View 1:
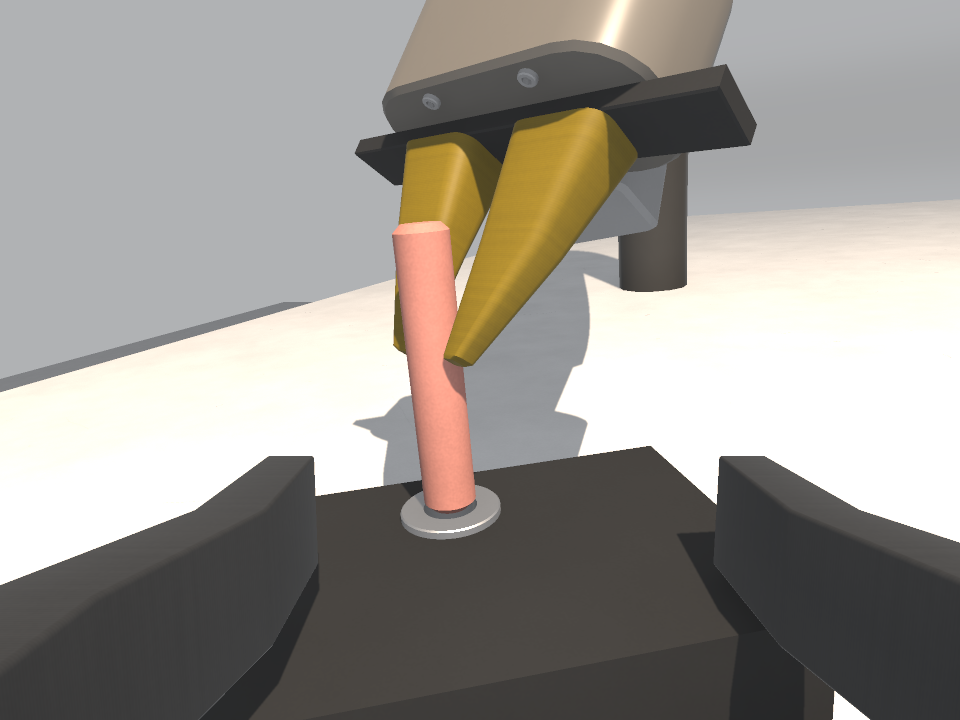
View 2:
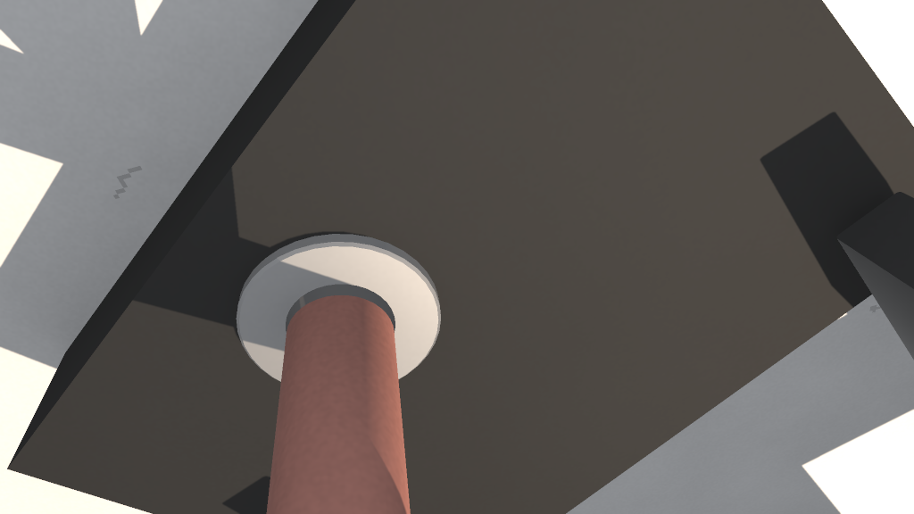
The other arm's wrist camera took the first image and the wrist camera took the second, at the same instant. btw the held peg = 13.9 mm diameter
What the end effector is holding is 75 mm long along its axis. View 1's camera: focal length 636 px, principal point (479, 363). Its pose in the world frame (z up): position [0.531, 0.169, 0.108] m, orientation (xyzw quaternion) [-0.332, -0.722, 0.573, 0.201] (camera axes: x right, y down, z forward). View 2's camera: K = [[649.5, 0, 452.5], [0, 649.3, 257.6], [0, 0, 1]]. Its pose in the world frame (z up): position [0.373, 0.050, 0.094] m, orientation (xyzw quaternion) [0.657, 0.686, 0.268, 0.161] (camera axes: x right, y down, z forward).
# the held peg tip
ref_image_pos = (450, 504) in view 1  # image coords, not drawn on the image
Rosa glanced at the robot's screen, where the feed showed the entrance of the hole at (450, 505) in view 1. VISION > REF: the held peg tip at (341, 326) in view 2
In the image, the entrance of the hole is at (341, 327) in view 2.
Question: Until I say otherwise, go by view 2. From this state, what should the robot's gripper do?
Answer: It's lined up and straight, so slide it straight in.

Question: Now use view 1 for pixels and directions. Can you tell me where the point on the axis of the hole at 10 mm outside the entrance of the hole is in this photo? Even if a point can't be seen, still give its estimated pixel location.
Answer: (446, 471)

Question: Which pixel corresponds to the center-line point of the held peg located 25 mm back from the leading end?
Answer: (441, 417)

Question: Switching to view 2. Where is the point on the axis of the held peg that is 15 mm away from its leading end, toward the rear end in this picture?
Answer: (340, 413)

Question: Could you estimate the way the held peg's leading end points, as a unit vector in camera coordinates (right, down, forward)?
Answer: [-0.13, -0.58, 0.81]

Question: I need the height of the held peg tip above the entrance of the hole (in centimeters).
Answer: 0.02

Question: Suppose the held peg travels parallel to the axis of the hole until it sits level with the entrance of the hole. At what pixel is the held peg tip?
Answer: (341, 325)

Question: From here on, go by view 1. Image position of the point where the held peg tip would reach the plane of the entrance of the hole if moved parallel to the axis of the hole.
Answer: (450, 505)
